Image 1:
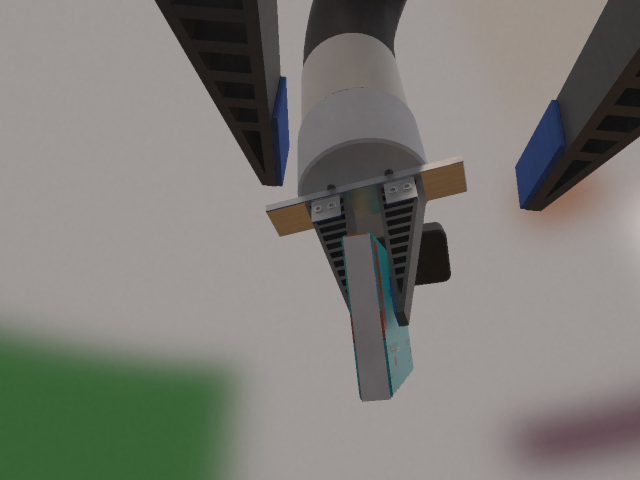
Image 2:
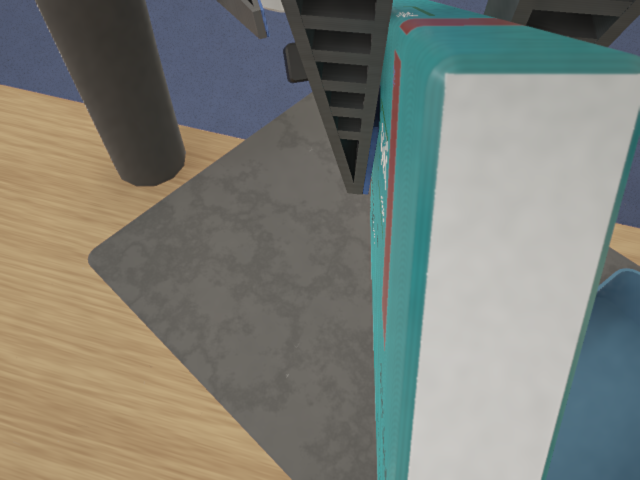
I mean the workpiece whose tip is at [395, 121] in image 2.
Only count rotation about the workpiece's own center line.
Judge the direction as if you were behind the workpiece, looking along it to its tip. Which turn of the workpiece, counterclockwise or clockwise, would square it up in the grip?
Clockwise
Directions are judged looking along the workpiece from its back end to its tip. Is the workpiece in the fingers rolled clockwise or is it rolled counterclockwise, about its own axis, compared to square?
Counterclockwise
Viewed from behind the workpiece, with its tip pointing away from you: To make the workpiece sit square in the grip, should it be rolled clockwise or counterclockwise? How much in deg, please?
Clockwise, 5 degrees
